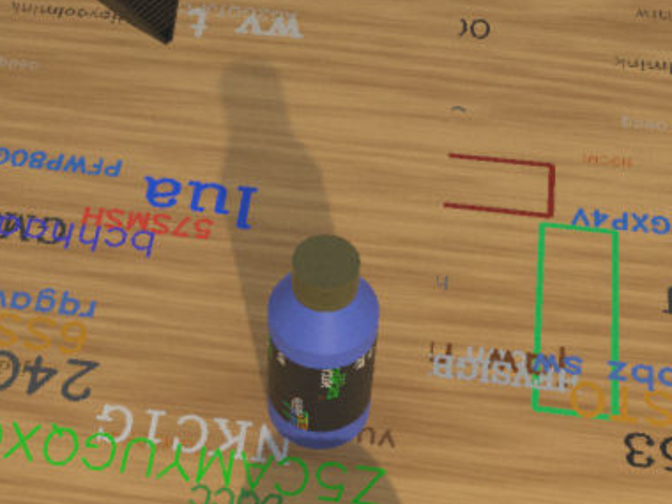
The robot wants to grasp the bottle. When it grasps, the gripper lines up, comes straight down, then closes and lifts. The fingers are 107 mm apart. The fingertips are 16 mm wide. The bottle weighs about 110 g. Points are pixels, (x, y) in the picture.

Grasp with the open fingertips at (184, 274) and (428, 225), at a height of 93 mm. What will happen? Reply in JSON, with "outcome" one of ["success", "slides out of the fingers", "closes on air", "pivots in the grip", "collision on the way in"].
{"outcome": "slides out of the fingers"}
